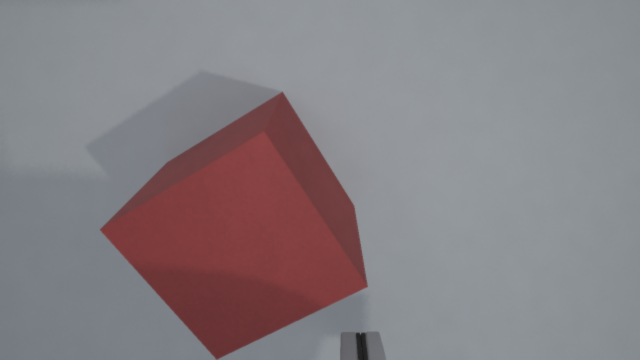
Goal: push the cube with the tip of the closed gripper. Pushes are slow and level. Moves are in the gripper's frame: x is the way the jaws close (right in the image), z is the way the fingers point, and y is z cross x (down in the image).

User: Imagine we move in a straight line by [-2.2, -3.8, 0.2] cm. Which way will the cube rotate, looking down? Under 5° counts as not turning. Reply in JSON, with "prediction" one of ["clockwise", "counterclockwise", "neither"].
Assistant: {"prediction": "neither"}

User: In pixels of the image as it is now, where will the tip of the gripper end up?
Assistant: [277, 233]

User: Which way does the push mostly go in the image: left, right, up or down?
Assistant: up

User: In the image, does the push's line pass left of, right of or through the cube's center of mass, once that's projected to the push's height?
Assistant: Through it
